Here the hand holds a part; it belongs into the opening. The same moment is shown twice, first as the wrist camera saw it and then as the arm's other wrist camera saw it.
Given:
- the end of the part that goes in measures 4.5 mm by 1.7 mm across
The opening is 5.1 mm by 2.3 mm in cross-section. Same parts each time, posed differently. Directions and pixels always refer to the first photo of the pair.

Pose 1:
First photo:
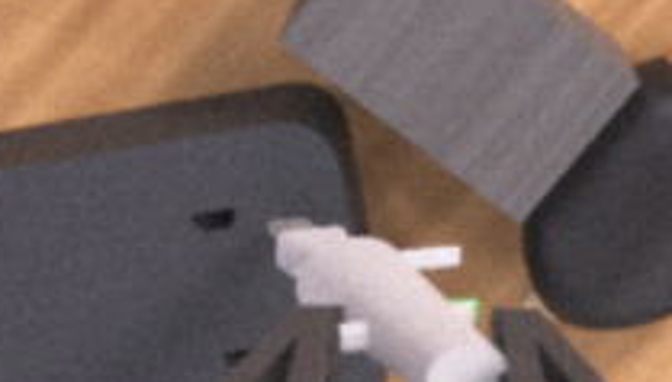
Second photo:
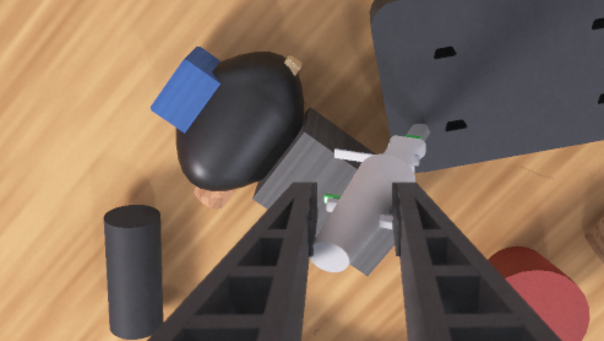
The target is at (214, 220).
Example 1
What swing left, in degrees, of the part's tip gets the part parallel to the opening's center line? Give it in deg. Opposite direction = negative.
-18

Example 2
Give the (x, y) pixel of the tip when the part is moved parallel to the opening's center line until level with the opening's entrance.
(283, 222)

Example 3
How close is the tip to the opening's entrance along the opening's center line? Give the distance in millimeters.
1 mm

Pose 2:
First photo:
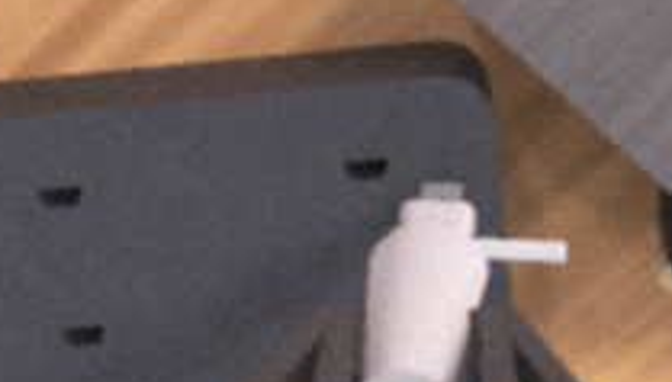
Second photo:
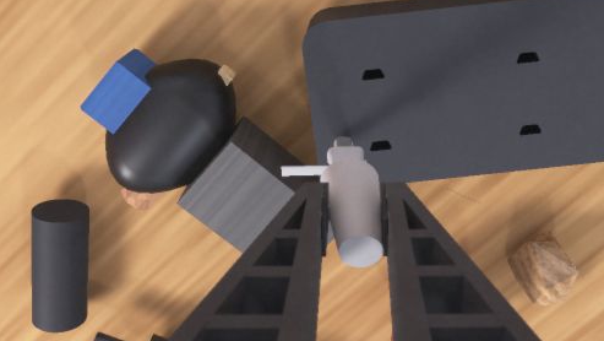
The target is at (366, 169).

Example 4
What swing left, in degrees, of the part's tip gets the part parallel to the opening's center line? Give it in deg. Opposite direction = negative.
4

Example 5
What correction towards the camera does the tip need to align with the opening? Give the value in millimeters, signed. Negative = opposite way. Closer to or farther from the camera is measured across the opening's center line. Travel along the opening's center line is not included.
1

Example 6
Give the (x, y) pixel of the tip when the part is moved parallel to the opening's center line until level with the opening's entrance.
(443, 185)

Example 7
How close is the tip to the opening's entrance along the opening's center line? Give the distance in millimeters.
0 mm

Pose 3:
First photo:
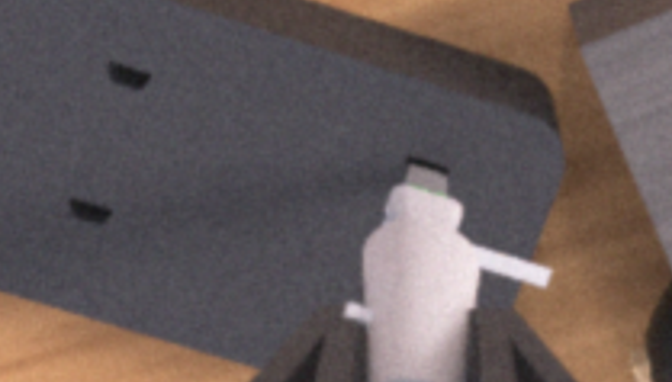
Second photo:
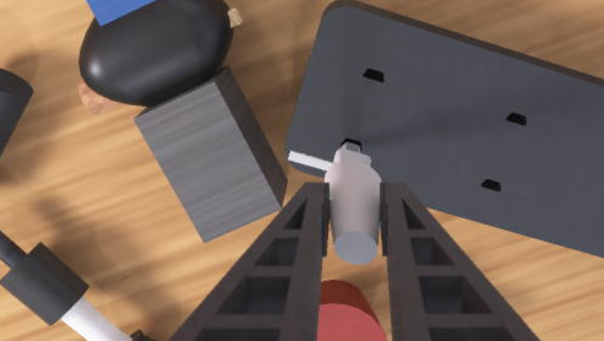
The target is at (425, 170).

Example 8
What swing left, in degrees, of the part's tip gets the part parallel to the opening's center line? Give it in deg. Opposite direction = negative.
0

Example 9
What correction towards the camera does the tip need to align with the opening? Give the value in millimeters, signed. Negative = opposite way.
0

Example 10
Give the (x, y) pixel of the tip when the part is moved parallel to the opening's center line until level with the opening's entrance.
(426, 170)

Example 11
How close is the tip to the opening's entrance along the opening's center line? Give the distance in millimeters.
1 mm
